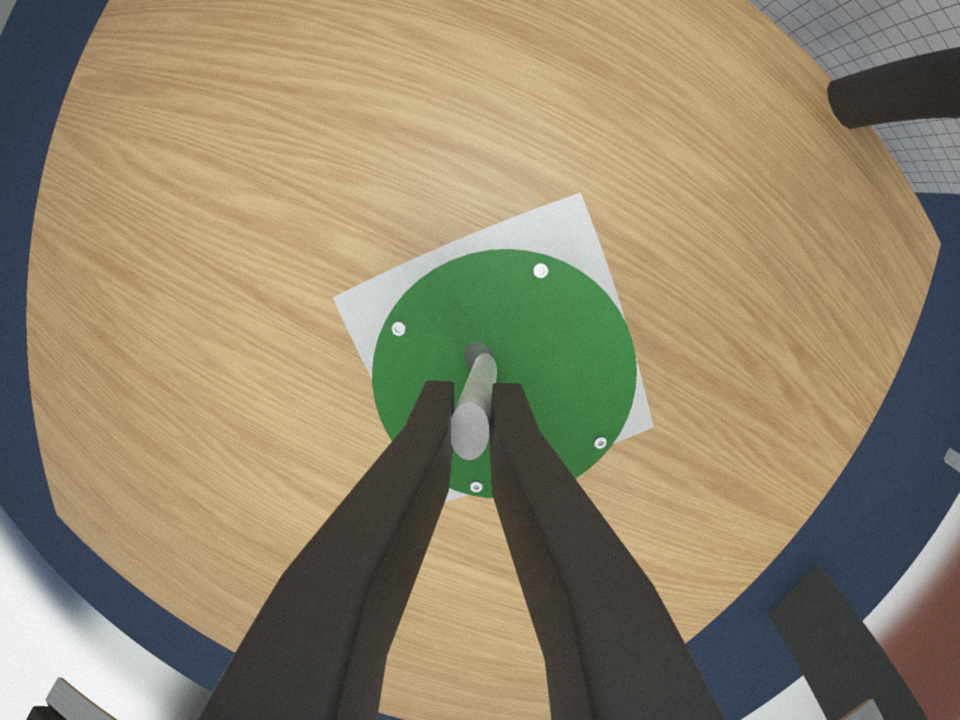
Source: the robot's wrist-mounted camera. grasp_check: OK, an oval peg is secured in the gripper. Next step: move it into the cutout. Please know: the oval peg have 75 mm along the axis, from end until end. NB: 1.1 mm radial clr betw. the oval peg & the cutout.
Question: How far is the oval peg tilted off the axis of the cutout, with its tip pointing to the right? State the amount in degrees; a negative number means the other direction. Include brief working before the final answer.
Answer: Tip at [484, 371]
50 mm back along its center line: [476, 404]
If it were straight, that would be at [483, 418]
The difference has a component of 7.7 px to the left
At about 2.89 px/mm, that's 7.7 / 2.89 = 2.7 mm
Its back end leans asin(2.7 / 50) = 3° that way, so its tip points to the right
Answer: 3
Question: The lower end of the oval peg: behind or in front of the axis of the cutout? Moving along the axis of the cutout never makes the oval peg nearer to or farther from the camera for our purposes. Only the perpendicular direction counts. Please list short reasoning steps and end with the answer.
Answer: Tip at [484, 371], cutout at [479, 361]
Gap along the axis ≈ 2.6 mm
Pushed straight in, it lands at [484, 370]
Its miss has a component of 8.4 px away from the viewer
Scale that way ≈ 2.01 px/mm
Offset = 8.4 / 2.01 = 4.2 mm
Answer: Behind
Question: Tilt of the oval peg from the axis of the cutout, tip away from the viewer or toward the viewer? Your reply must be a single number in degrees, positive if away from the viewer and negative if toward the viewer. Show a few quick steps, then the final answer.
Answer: Tip at [484, 371]
50 mm back along its center line: [476, 404]
If it were straight, that would be at [483, 418]
The difference has a component of 12.8 px toward the viewer
At about 2.62 px/mm, that's 12.8 / 2.62 = 4.9 mm
Its back end leans asin(4.9 / 50) = 6° that way, so its tip points away from the viewer
Answer: 6
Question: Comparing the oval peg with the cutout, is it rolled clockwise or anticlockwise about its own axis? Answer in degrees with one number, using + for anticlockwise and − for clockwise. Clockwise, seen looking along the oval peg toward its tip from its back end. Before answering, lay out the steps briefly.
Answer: Across its tip, its midline runs from [472, 371] to [496, 372]
Matched to the cutout, that would run from [473, 376] to [496, 367]
So it's rolled about 25° clockwise
Answer: -25
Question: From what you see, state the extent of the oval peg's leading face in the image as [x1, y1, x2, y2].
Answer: [472, 353, 496, 390]
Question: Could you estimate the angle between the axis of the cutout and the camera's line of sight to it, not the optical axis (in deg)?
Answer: 17°
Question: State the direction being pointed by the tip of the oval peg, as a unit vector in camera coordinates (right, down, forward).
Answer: [0.07, -0.20, 0.98]
